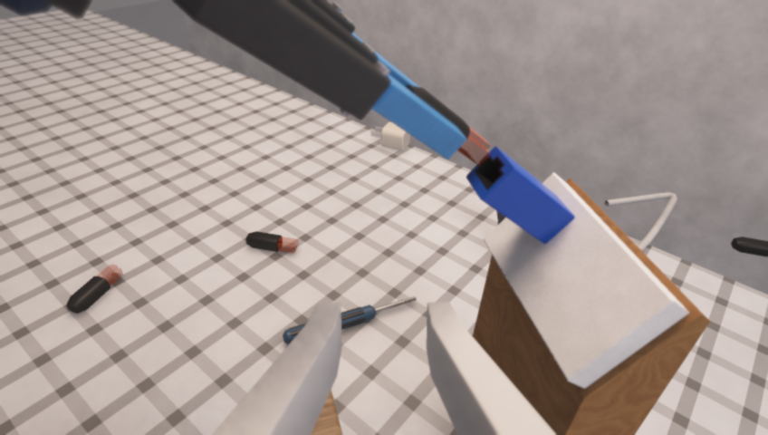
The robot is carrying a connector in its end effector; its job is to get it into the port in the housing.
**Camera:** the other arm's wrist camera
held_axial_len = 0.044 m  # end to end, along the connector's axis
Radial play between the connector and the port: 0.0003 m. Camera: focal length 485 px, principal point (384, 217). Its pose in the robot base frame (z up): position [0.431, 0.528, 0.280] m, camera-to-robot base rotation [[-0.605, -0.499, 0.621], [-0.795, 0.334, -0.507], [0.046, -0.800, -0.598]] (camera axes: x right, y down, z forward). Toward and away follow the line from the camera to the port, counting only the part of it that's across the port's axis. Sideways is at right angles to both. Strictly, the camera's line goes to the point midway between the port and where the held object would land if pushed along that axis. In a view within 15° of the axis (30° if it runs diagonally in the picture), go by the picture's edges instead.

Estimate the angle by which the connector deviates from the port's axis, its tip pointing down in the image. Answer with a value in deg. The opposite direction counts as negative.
-0.6
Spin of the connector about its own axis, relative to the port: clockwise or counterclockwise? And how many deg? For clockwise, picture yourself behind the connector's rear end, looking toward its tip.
1.0° counterclockwise
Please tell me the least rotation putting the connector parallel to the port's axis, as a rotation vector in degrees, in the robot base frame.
[1, 3, -4]
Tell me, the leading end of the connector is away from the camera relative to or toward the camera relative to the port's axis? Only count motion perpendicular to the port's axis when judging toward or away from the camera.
away
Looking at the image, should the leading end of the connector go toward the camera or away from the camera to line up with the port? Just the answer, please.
toward
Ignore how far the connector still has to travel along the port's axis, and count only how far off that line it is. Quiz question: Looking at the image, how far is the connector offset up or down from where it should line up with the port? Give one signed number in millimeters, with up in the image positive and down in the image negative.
+3.8 mm
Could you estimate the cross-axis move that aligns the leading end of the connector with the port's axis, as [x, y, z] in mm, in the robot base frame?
[-11.0, 6.2, -1.3]
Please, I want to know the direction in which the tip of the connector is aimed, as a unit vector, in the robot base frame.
[-0.25, -0.74, -0.62]
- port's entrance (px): (488, 172)
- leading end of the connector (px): (478, 153)
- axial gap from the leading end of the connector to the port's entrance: 0.0006 m
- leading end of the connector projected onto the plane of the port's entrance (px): (479, 153)
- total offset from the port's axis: 0.0127 m
